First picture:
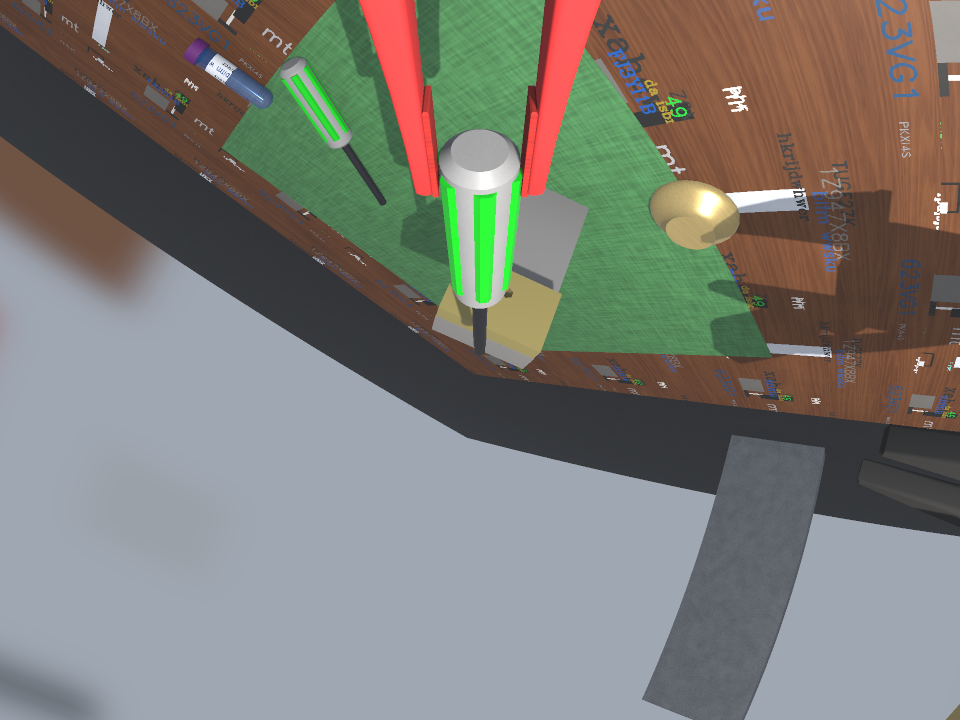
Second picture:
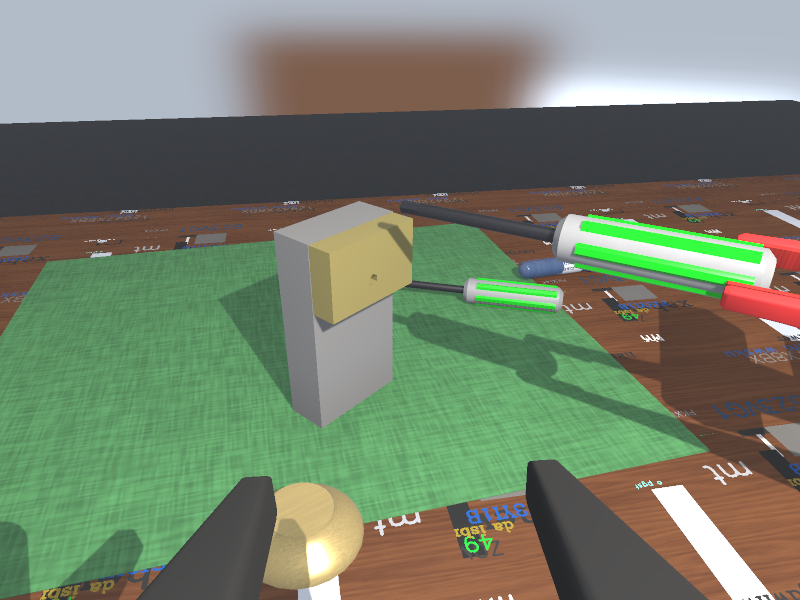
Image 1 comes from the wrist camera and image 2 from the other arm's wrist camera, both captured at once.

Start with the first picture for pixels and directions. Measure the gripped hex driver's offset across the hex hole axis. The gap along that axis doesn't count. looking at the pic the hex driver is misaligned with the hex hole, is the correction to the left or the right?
to the right
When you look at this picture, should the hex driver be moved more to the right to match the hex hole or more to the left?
right
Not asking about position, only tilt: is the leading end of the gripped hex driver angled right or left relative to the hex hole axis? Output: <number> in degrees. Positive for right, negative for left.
10
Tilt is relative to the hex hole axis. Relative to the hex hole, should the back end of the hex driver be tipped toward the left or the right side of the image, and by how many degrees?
Toward the right side, 10 degrees
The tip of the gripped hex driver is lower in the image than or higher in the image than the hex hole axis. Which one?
Lower
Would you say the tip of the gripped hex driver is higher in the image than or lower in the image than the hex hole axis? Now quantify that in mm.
Lower, 39 mm
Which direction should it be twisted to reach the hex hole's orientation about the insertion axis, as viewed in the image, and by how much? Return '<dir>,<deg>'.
clockwise,22
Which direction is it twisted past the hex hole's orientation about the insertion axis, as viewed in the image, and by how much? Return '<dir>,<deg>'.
counterclockwise,22
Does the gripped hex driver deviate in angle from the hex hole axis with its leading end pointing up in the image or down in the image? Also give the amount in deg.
Down, 4°
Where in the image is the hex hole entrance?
(507, 292)
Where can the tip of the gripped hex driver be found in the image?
(479, 350)
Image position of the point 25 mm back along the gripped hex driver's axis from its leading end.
(479, 333)
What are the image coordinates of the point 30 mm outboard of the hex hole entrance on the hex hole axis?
(520, 271)
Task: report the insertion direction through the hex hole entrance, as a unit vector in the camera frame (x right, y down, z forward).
[-0.17, 0.23, 0.96]
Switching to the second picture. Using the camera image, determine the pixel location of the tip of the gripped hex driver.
(402, 206)
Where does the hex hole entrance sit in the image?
(373, 279)
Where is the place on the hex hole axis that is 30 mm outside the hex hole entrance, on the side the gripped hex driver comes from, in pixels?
(418, 298)
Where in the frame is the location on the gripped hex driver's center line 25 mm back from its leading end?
(450, 215)
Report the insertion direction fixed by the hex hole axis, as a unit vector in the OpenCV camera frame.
[-0.76, -0.33, 0.56]
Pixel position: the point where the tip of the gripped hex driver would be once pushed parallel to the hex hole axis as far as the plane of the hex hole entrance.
(376, 198)
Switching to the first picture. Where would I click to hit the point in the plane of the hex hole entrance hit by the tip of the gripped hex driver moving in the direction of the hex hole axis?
(474, 358)
